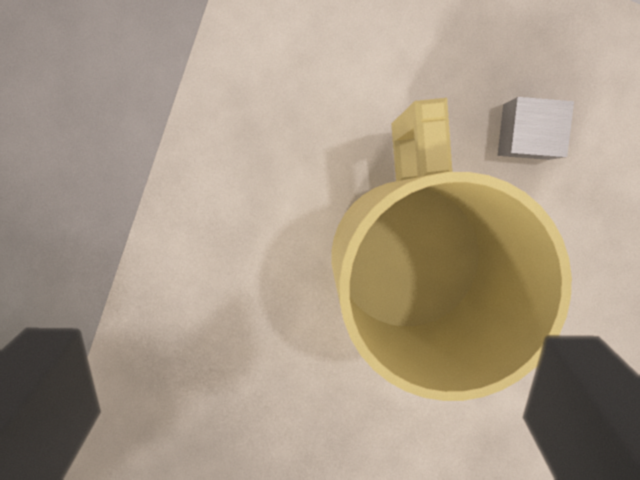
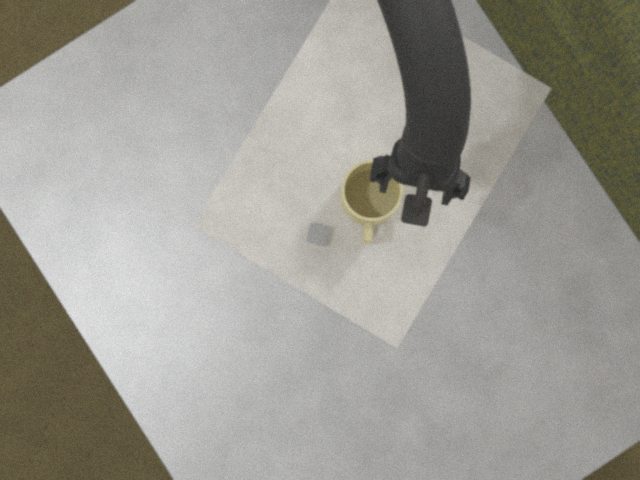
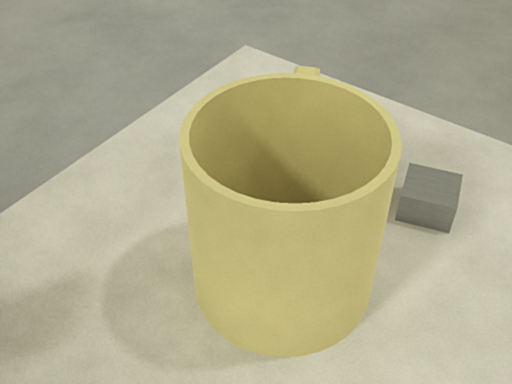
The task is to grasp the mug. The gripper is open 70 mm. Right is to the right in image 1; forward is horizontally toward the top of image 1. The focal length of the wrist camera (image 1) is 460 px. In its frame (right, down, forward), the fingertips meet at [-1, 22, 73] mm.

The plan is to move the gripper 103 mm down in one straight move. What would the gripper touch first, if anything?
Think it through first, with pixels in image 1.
Path of the gripper's tip: [313, 376] to [315, 270]
Height above the table: 176 mm to 73 mm
Nothing is in the way.
Answer: Nothing
